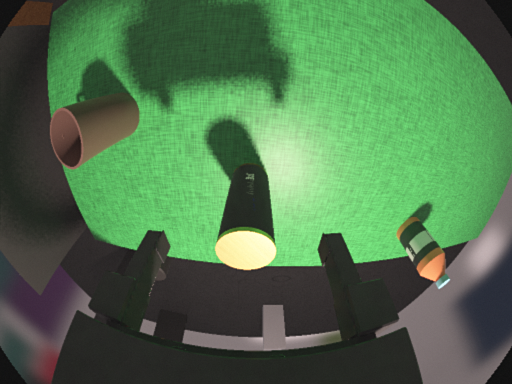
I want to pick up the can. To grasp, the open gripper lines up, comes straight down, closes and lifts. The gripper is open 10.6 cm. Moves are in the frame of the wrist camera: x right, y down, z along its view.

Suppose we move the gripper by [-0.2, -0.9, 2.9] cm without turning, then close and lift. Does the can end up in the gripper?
No.

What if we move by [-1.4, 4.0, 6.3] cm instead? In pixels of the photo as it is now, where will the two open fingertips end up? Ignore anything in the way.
[184, 259] and [284, 262]

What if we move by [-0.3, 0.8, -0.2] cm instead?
[164, 249] and [316, 253]

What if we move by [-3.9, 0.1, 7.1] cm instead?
[165, 222] and [260, 225]

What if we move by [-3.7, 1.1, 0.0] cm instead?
[129, 247] and [265, 258]
